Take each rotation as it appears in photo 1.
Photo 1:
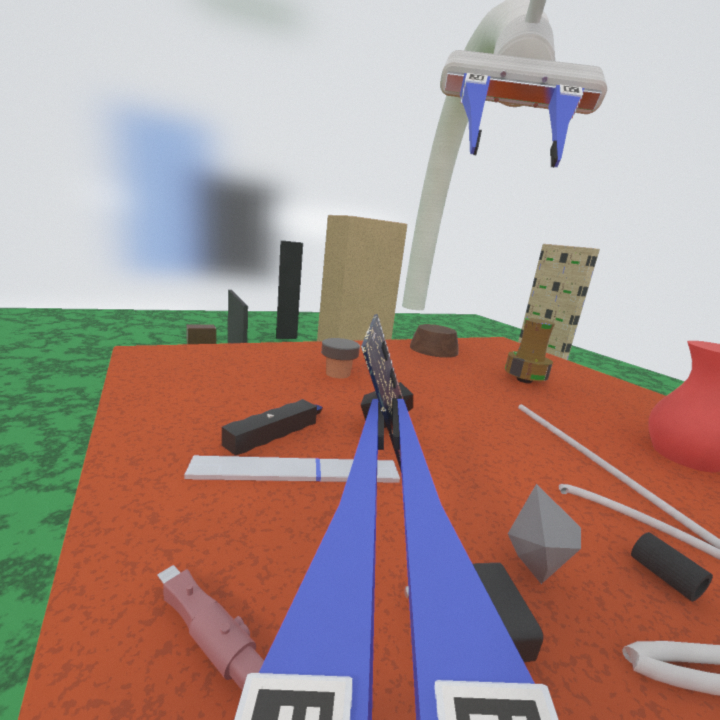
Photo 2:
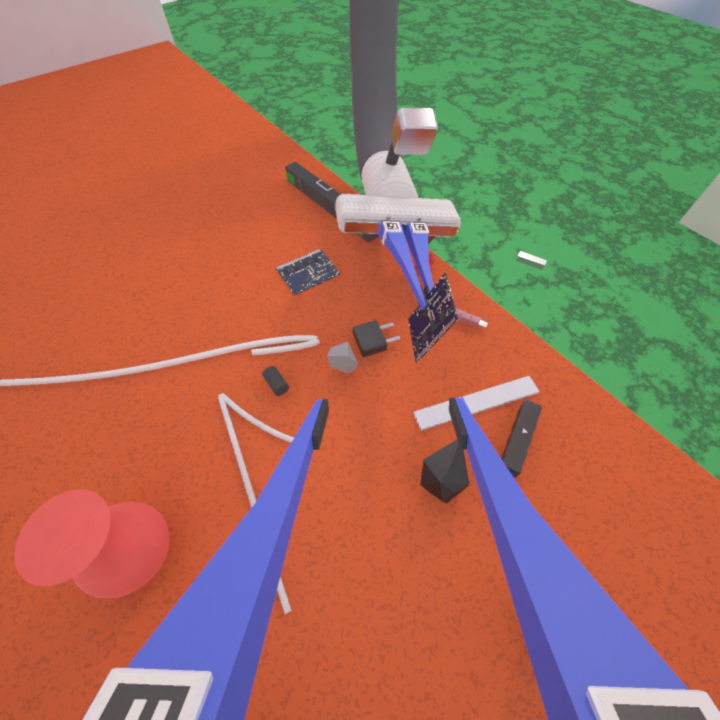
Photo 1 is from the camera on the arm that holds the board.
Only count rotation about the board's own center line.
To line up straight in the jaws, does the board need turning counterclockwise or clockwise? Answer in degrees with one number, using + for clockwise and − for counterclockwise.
+15
